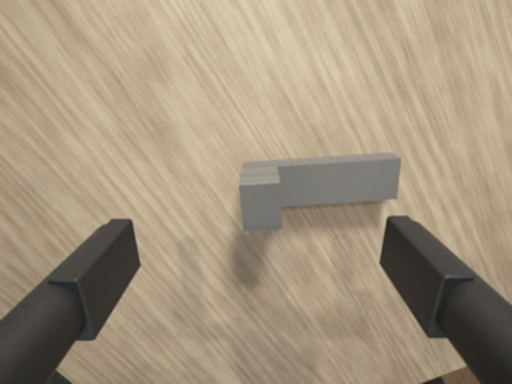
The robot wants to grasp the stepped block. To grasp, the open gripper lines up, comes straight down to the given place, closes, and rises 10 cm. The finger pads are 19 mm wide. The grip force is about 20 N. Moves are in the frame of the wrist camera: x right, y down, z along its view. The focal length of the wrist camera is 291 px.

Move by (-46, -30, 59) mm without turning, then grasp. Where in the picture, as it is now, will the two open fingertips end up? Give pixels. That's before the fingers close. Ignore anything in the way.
(101, 175) and (261, 173)

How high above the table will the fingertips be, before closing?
24 mm

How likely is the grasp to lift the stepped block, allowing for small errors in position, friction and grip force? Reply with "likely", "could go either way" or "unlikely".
unlikely

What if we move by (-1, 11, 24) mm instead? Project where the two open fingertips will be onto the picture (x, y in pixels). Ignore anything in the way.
(156, 258) and (358, 256)

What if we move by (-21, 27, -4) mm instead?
(77, 316) and (330, 314)
